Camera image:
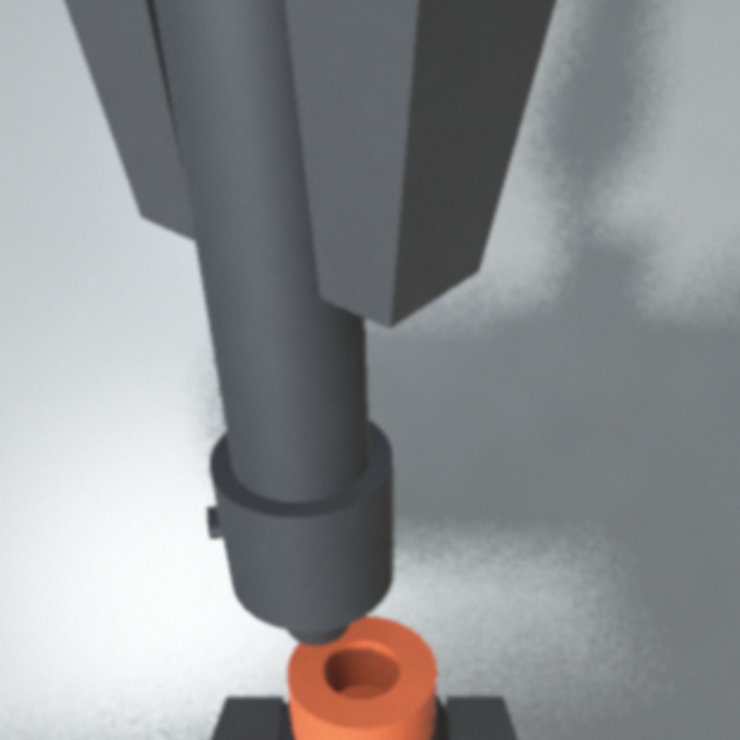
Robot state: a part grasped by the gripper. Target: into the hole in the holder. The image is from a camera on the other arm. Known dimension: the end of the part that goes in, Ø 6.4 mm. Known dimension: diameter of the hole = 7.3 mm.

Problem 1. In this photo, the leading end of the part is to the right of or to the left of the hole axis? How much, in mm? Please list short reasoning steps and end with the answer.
Tip at (317, 623), hole at (361, 669)
Gap along the axis ≈ 0.5 mm
Pushed straight in, it lands at (317, 626)
Its miss has a component of 41.5 px left
Scale that way ≈ 10.54 px/mm
Offset = 41.5 / 10.54 = 3.9 mm
Final answer: Left, 3.9 mm
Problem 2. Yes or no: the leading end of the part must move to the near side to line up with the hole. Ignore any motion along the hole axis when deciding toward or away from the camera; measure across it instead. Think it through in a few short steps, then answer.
Tip at (317, 623), hole at (361, 669)
Gap along the axis ≈ 0.5 mm
Pushed straight in, it lands at (317, 626)
Its miss has a component of 45.3 px to the far side
Scale that way ≈ 7.78 px/mm
Offset = 45.3 / 7.78 = 5.8 mm
Final answer: Yes
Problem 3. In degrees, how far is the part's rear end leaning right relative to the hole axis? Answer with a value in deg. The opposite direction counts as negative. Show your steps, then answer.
Tip at (317, 623)
30 mm back along its center line: (288, 326)
If it were straight, that would be at (292, 328)
The difference has a component of 4.6 px left
At about 13.95 px/mm, that's 4.6 / 13.95 = 0.3 mm
Its rear end leans asin(0.3 / 30) = 1° that way, so its tip points right
Final answer: -1
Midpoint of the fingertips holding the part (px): (305, 256)
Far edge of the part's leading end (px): (316, 600)
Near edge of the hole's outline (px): (364, 699)
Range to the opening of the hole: 9.4 cm
